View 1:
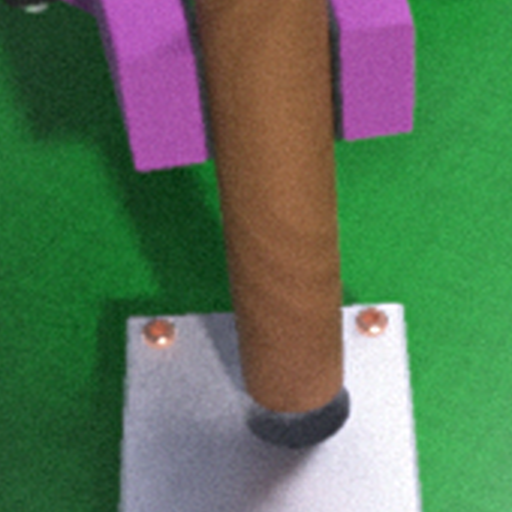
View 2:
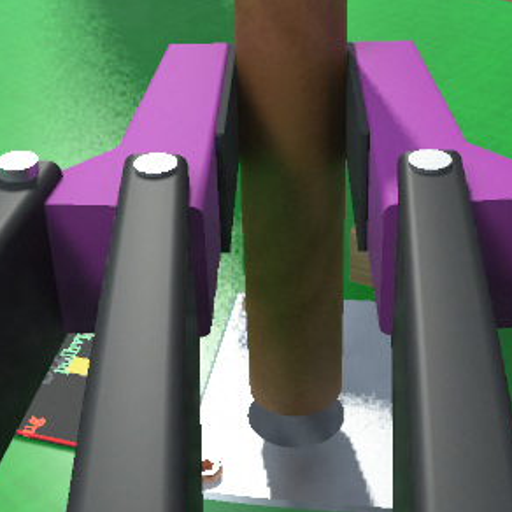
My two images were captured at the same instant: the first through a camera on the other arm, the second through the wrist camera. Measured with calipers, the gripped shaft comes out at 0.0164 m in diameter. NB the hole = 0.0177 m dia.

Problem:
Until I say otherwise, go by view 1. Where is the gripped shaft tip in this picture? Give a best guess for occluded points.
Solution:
[294, 378]
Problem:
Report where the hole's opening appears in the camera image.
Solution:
[296, 405]
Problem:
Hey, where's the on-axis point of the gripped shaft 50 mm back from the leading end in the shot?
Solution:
[271, 125]
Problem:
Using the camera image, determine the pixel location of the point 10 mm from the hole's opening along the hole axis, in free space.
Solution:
[292, 363]
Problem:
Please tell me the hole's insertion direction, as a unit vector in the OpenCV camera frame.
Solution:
[0.02, 0.60, 0.80]
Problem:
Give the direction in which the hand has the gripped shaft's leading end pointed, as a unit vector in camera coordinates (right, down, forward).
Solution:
[0.02, 0.60, 0.80]
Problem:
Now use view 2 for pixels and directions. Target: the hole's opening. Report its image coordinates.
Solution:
[296, 414]
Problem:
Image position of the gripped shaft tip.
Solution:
[295, 390]
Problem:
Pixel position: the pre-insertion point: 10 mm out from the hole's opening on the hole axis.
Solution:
[295, 374]
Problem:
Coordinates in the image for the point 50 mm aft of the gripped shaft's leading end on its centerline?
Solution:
[292, 144]
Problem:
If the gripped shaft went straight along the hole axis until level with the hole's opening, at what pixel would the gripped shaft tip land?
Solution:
[296, 414]
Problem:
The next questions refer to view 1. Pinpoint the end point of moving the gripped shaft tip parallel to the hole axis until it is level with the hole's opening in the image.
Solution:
[296, 405]
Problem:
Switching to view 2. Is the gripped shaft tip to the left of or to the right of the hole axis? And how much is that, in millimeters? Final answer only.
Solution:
0.0 mm
